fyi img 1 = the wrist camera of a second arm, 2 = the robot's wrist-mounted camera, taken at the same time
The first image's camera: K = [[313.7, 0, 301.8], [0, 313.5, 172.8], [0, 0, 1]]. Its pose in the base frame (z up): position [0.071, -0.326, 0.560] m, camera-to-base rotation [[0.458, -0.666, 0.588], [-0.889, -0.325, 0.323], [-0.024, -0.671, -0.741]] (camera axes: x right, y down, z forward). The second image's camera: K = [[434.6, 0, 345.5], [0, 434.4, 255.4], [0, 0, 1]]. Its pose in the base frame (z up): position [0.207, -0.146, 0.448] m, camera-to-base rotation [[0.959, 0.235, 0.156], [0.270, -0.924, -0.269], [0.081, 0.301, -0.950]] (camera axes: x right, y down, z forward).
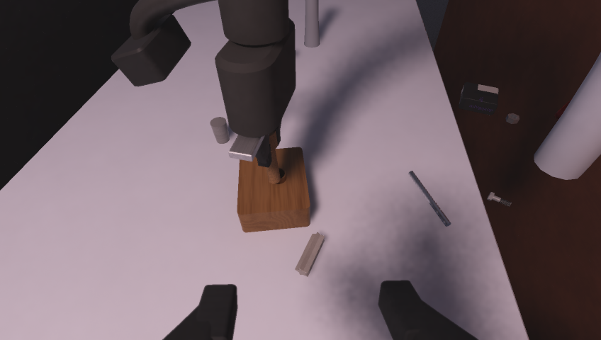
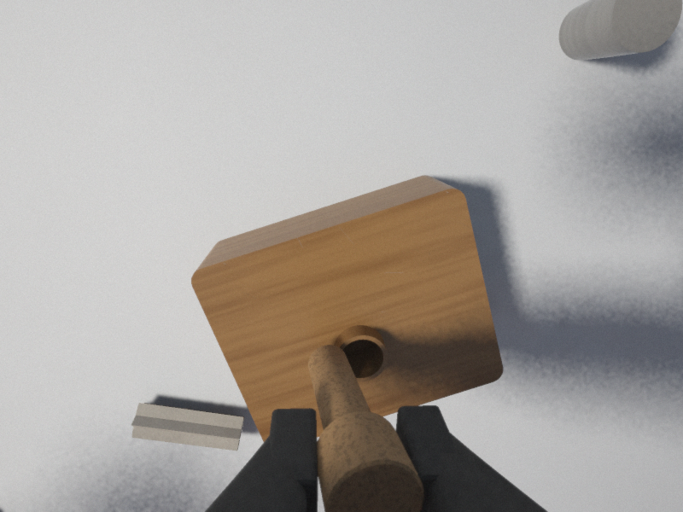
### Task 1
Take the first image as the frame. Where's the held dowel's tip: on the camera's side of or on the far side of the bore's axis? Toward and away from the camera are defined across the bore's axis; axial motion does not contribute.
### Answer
camera's side
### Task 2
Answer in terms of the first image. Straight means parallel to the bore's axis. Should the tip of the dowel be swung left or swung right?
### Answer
It should be swung left.
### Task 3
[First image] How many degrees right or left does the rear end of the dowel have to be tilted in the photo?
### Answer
3° right.
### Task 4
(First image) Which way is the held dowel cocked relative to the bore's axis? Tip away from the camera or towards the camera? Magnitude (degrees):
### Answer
8° towards
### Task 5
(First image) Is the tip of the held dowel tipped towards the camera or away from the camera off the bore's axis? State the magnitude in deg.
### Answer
8° towards
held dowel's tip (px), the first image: x=274, y=179
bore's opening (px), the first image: x=278, y=173
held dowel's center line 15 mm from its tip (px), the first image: x=272, y=167
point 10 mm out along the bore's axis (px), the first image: x=277, y=166
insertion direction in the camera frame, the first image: [0.02, 0.67, 0.74]
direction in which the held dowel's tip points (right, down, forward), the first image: [0.09, 0.76, 0.65]
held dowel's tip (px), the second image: x=327, y=363
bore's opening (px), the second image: x=361, y=359
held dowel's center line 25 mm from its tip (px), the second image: x=343, y=411
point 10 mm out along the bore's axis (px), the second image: x=365, y=378
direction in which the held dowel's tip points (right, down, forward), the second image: [-0.19, -0.21, 0.96]
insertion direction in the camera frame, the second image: [-0.08, -0.30, 0.95]
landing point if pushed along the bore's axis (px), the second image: x=327, y=358
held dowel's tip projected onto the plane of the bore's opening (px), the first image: x=274, y=181
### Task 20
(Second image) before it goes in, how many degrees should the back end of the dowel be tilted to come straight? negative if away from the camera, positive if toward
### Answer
-4°
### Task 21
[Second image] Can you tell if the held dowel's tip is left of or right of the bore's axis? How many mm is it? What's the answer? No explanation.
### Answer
10.0 mm left
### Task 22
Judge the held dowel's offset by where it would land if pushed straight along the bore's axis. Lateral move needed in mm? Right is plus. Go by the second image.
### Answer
10.0 mm
